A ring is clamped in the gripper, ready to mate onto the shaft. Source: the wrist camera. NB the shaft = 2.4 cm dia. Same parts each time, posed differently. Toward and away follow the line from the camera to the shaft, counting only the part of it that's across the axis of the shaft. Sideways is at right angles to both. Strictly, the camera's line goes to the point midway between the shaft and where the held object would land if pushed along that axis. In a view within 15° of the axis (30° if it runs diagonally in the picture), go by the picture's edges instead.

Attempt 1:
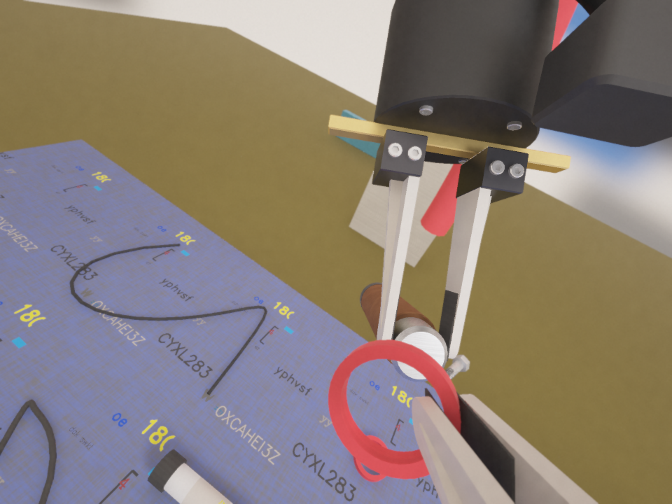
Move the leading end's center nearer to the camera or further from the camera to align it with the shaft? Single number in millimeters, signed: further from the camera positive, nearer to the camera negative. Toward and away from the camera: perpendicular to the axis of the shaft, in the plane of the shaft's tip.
10

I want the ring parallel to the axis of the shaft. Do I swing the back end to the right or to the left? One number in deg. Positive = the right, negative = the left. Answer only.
18

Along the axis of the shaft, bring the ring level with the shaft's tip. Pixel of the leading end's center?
(375, 355)

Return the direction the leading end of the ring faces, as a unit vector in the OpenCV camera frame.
[0.35, -0.01, 0.94]

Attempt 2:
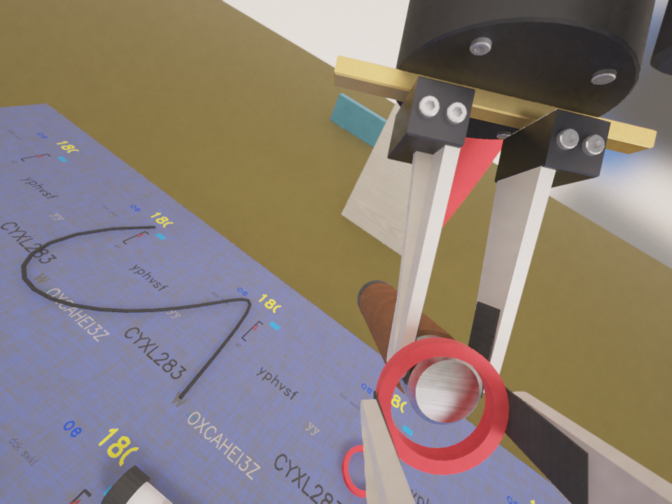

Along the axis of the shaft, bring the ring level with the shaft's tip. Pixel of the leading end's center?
(432, 393)

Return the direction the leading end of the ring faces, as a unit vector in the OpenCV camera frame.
[0.00, 0.01, 1.00]

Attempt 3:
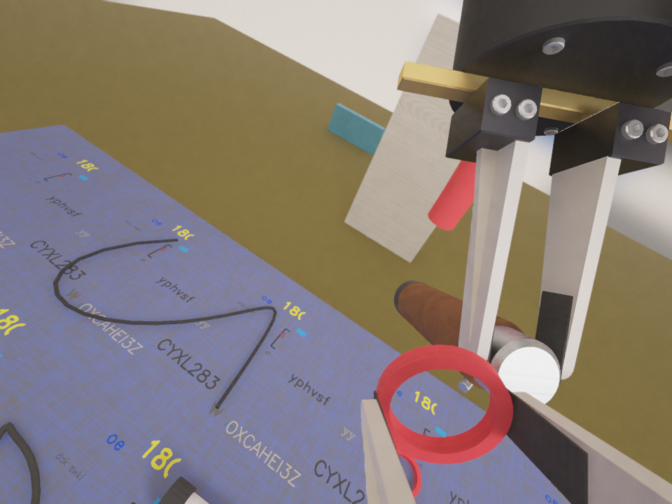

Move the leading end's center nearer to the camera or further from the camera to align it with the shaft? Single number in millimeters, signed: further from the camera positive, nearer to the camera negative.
21

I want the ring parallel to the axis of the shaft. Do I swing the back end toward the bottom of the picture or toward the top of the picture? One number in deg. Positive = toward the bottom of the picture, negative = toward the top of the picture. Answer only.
-17

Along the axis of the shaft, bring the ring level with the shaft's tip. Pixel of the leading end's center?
(431, 389)

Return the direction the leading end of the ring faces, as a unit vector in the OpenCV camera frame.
[0.11, -0.28, 0.95]

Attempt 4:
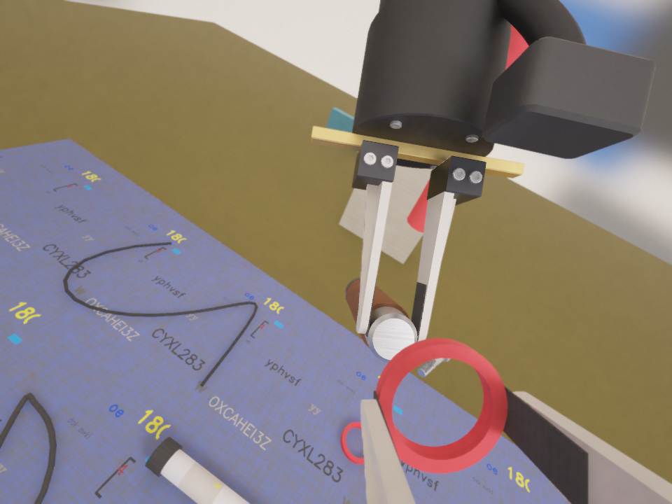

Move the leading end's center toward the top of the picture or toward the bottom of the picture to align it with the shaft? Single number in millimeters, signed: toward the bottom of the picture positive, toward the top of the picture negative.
0

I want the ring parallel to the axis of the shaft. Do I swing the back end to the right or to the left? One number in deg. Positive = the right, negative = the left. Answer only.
0

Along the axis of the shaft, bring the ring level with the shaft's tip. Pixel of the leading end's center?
(393, 339)

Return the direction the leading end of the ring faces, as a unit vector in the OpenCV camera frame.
[-0.05, -0.03, 1.00]

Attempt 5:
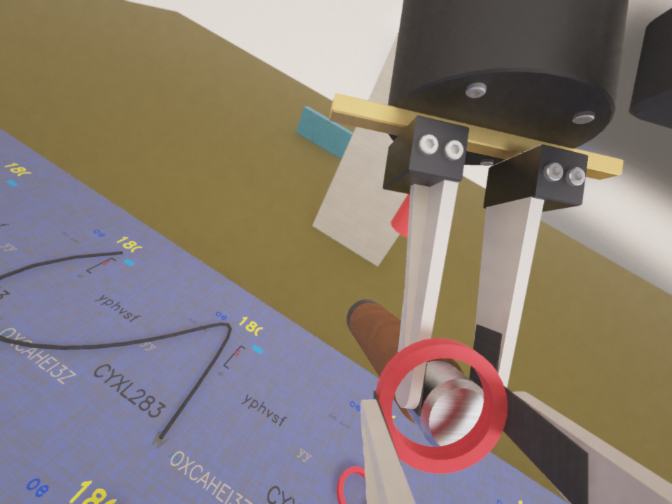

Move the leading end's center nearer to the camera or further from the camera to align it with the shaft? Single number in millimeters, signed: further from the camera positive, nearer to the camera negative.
13

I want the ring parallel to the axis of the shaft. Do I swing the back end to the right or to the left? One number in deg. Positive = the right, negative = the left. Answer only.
4

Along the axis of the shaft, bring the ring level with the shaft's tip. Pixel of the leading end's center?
(430, 393)

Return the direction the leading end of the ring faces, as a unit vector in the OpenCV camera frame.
[-0.05, -0.03, 1.00]

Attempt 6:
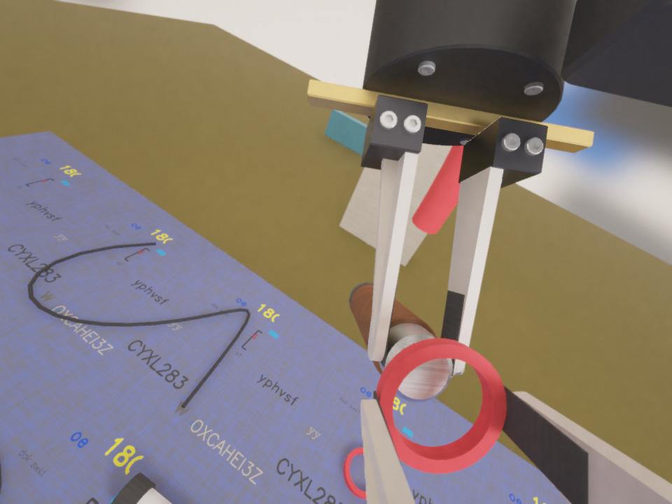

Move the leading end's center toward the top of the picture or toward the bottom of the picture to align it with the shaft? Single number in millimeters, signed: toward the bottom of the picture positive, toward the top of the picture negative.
-2

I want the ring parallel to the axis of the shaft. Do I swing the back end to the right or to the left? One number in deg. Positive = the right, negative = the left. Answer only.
-2

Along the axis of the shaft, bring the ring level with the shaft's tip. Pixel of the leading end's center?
(420, 377)

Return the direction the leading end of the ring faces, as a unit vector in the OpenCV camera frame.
[-0.08, -0.03, 1.00]

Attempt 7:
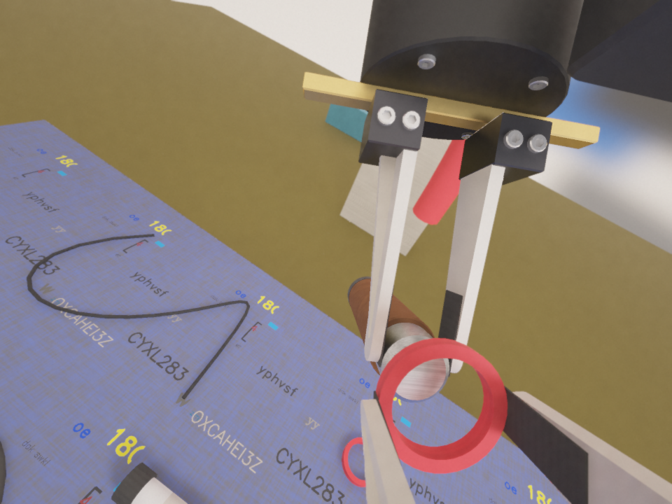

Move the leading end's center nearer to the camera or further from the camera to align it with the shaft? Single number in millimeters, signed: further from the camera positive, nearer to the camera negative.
-2

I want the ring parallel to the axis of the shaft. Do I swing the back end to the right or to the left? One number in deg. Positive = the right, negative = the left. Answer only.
-1

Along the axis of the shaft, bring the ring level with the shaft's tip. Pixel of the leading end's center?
(421, 376)

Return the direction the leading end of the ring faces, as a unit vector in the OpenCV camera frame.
[-0.05, -0.03, 1.00]

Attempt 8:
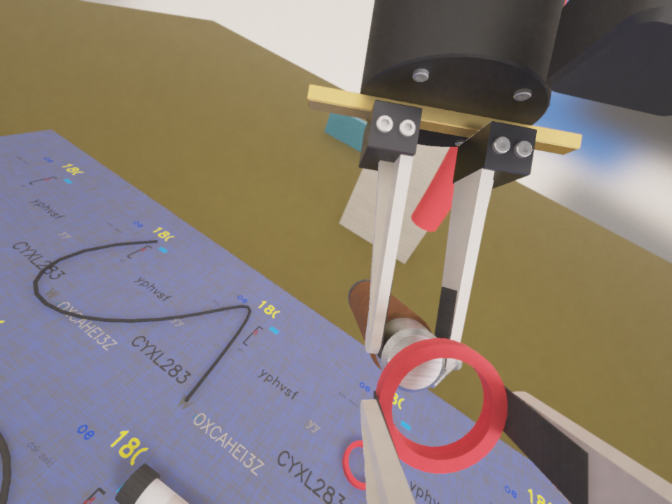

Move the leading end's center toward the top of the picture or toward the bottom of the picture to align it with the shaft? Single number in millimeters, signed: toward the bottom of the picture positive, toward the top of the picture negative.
-3

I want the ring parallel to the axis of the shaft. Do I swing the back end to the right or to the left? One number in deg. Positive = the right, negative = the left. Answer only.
0

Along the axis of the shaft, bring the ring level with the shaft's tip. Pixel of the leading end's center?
(415, 370)

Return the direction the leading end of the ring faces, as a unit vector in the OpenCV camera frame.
[-0.05, -0.03, 1.00]
